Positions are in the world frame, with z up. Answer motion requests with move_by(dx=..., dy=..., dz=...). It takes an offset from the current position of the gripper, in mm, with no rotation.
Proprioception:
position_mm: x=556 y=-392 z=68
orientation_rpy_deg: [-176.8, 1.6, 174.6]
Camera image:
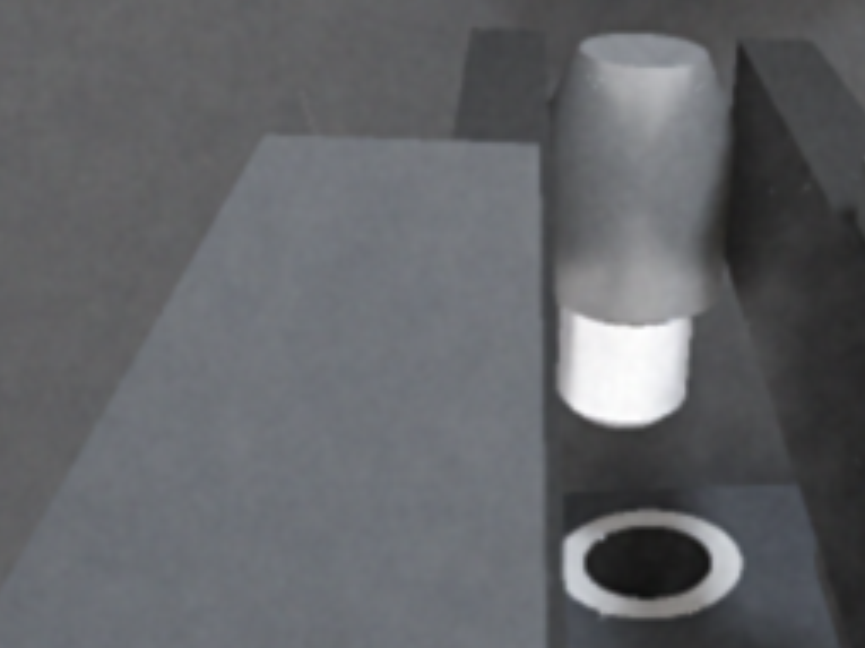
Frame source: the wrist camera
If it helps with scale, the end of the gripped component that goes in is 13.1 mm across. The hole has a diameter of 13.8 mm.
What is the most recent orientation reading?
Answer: [-176.8, 1.6, 174.6]
